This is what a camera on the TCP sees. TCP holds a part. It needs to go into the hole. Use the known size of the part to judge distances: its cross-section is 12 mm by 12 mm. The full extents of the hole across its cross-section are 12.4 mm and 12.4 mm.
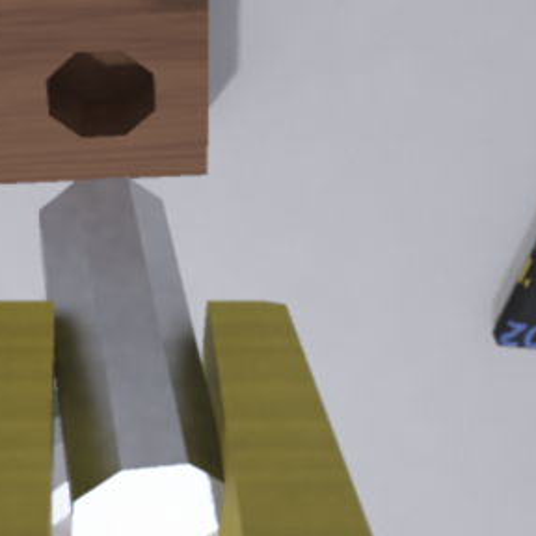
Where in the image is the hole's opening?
(101, 95)
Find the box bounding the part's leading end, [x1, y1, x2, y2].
[39, 177, 162, 265]
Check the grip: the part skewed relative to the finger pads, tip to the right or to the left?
left
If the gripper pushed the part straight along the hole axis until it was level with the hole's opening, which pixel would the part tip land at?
(97, 87)
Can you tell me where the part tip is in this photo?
(100, 222)
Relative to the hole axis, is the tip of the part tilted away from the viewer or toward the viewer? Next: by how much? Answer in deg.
toward, 3°
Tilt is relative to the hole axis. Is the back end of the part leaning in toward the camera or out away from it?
away
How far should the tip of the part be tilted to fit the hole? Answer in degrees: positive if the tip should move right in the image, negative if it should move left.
+6°
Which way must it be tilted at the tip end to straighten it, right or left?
right
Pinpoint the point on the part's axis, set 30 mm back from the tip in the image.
(151, 512)
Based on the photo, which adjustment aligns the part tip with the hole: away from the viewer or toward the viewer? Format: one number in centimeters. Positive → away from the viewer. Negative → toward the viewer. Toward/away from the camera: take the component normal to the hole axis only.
+0.11
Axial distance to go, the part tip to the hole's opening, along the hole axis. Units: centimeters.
2.16 cm
